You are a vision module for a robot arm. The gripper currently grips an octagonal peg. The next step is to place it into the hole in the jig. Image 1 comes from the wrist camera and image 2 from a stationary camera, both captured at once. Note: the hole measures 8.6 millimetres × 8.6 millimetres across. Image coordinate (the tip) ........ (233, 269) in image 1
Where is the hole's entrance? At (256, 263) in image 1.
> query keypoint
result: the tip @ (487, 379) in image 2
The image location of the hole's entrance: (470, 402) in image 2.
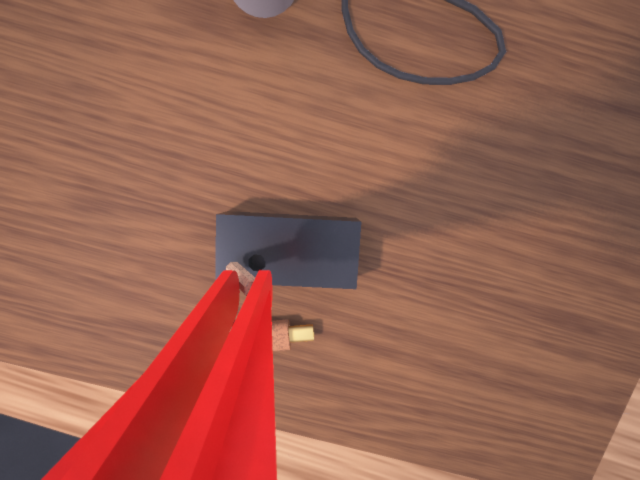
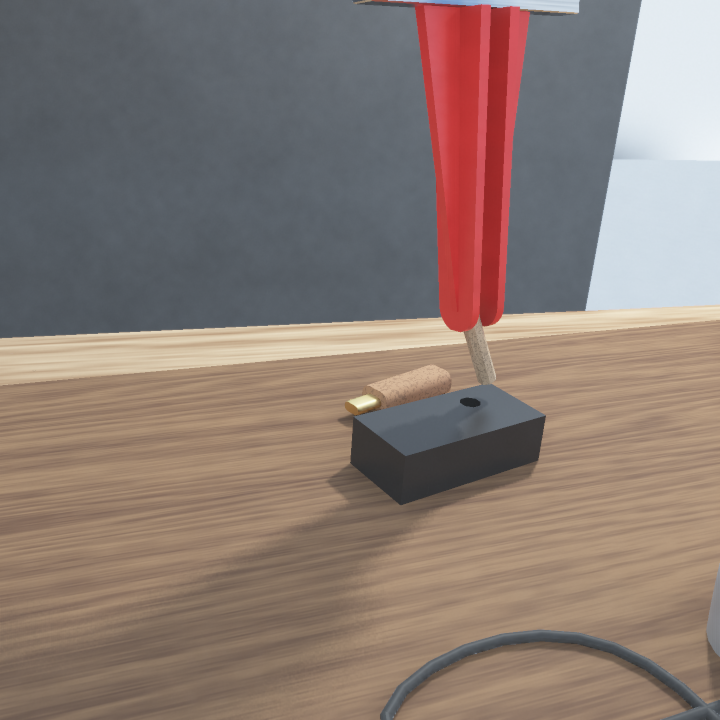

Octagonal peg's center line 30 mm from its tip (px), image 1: (249, 285)
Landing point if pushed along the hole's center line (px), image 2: (484, 396)
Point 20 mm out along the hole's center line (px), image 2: (475, 358)
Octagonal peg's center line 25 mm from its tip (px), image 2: (474, 334)
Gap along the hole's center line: 0.80 cm
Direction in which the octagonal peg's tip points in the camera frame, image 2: [0.30, 0.73, 0.61]
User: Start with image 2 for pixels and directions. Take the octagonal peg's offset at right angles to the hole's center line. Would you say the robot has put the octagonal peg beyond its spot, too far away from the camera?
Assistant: Yes
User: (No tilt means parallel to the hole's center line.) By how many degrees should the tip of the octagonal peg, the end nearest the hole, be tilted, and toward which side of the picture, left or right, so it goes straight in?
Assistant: 18° to the left
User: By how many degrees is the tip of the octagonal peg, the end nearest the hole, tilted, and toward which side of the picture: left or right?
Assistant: 18° to the right
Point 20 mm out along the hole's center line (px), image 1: (248, 273)
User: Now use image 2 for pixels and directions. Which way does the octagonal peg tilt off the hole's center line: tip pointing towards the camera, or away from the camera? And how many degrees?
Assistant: Away, 20°
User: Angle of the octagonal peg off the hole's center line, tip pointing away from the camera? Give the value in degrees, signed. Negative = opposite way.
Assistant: 20
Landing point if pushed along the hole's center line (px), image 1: (237, 265)
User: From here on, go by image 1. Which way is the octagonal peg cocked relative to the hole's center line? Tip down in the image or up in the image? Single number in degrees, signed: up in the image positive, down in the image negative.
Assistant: 0
